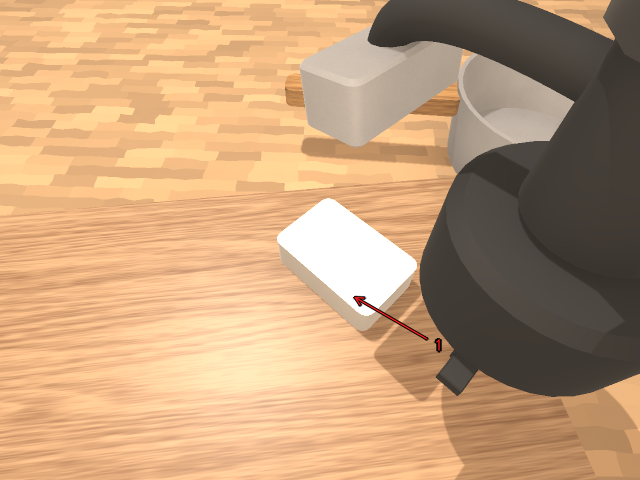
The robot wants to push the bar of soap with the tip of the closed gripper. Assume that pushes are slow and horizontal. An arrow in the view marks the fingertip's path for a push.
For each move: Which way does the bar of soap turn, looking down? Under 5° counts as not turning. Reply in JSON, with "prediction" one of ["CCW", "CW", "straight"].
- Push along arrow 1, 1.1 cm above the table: {"prediction": "CW"}
